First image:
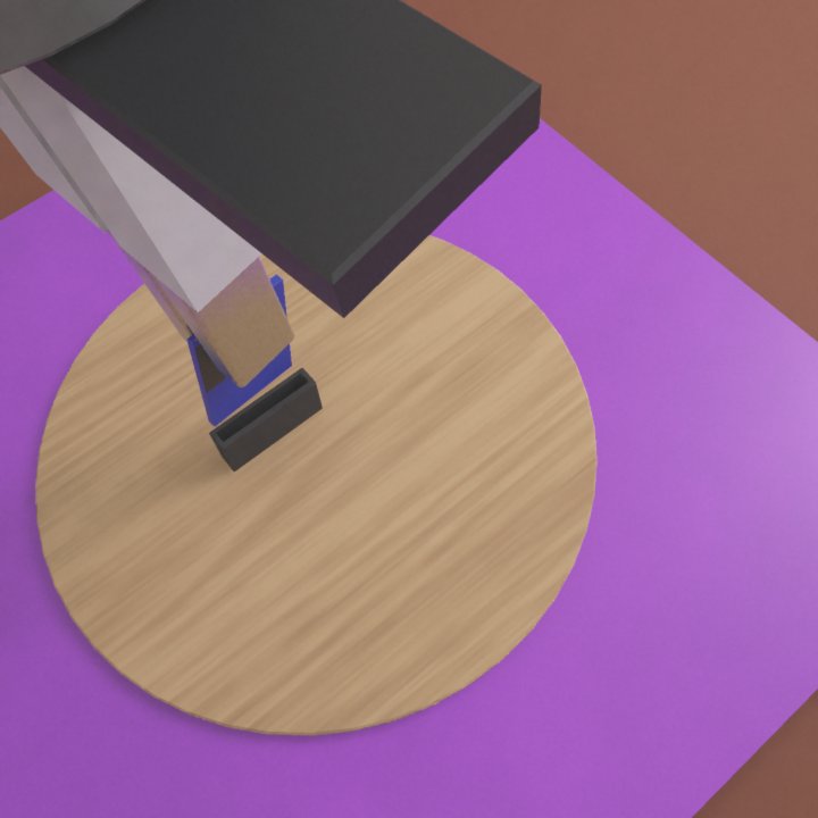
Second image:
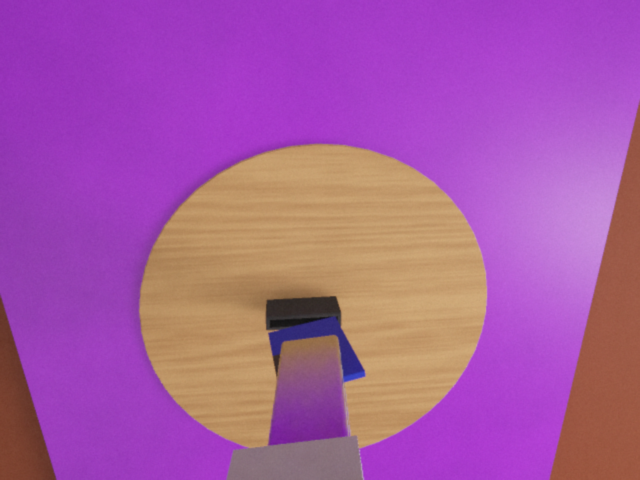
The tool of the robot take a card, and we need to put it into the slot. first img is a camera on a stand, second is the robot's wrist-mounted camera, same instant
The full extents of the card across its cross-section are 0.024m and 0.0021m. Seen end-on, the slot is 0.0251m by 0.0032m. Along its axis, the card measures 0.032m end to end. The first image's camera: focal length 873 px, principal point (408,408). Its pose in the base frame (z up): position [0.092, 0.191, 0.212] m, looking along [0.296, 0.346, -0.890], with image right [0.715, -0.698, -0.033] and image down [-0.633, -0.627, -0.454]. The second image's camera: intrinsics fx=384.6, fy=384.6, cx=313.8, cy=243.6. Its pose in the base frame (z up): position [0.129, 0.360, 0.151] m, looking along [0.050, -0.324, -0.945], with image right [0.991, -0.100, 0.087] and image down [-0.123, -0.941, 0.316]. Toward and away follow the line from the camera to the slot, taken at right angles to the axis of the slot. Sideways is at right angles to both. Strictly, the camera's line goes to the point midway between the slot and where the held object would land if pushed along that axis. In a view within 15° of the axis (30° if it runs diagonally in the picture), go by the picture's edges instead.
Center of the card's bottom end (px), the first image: (251,393)
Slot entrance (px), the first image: (262,406)
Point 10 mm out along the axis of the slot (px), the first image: (254,387)
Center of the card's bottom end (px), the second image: (302,326)
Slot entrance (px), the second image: (304,322)
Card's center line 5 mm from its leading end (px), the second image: (305,334)
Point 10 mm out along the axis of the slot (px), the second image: (305,336)
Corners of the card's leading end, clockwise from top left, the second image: (267,332), (334,316), (335,321), (269,337)
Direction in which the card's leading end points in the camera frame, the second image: [-0.21, -0.30, 0.93]
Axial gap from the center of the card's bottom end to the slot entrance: 5.8 mm
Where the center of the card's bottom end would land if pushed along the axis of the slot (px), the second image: (301,318)
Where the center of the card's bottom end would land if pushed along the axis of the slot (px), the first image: (256,404)

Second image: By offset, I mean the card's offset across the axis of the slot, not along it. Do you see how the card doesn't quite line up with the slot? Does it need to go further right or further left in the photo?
It needs to go further right.

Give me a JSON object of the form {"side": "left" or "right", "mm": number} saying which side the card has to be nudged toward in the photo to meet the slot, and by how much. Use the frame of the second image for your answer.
{"side": "right", "mm": 0.8}

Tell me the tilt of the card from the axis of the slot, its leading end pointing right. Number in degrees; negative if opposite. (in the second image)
-7

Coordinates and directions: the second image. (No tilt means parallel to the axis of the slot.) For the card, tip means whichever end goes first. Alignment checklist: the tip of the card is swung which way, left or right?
left

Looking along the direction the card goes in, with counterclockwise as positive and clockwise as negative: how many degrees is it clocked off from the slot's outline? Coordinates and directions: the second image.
8°

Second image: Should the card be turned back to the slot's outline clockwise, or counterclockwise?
clockwise

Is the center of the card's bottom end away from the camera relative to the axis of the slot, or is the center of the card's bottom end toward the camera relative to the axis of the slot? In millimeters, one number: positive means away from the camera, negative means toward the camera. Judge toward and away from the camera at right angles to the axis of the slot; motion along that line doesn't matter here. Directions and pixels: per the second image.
-1.6

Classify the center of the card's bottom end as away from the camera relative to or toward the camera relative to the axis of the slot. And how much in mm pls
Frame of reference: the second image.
1.6 mm toward

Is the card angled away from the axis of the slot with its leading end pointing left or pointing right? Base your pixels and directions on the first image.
Left

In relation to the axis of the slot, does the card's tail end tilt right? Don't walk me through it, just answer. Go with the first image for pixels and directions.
Yes
